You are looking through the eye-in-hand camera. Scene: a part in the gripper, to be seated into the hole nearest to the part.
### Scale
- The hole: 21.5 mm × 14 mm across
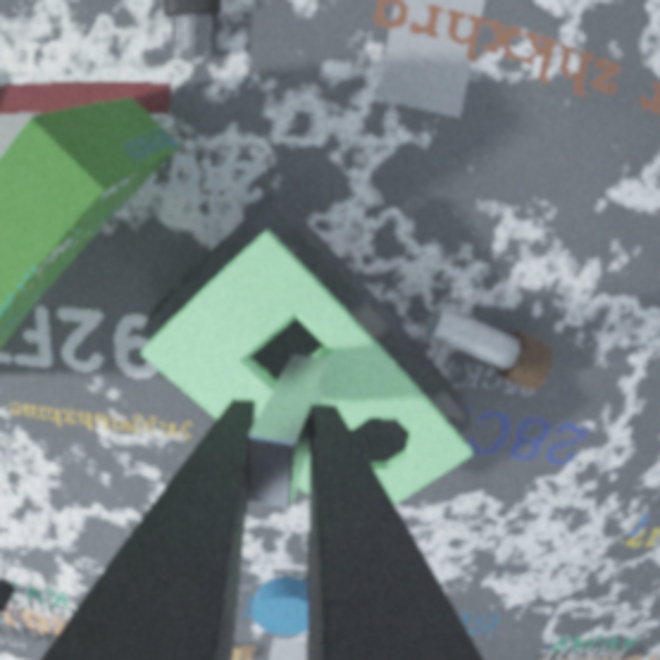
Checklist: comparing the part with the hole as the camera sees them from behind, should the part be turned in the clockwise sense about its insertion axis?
Yes

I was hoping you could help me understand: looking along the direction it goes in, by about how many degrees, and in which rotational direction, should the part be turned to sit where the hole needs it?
43° clockwise

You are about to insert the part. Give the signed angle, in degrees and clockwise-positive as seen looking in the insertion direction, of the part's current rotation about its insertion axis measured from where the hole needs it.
-43°

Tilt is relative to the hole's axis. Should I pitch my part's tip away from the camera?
No.

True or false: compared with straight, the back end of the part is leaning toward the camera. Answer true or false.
true

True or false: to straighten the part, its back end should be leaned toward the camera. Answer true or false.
false

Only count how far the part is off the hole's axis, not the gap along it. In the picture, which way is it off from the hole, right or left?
right

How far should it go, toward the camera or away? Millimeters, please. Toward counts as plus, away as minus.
+7 mm

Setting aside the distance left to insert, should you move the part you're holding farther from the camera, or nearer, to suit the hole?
Nearer

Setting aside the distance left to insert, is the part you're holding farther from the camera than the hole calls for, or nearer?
Farther

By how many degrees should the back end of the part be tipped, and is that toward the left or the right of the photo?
9°, toward the right.

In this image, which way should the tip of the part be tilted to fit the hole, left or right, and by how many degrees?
Left, 9 degrees

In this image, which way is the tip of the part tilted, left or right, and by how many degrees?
Right, 9 degrees
